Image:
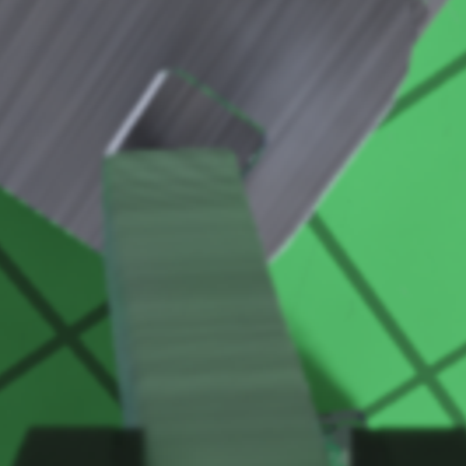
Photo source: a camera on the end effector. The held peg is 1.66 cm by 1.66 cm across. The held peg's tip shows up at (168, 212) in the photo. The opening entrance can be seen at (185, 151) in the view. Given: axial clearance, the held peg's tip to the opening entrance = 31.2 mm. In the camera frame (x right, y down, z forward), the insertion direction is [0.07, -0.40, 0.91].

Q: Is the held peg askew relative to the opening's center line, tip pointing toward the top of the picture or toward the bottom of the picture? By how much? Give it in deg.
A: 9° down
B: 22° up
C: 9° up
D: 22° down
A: C
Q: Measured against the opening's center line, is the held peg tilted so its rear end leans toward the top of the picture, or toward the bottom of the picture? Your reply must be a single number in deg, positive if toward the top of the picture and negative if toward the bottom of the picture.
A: -9
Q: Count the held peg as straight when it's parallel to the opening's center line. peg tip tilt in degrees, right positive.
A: -9
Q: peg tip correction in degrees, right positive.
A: 9
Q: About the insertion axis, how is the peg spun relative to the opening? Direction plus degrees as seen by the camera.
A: CCW 35°
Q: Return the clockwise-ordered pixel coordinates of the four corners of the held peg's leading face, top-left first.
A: (100, 152), (235, 147), (233, 268), (104, 274)
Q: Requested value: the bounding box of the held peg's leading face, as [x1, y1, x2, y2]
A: [100, 147, 235, 274]
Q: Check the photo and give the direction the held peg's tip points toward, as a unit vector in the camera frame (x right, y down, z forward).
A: [-0.10, -0.53, 0.84]
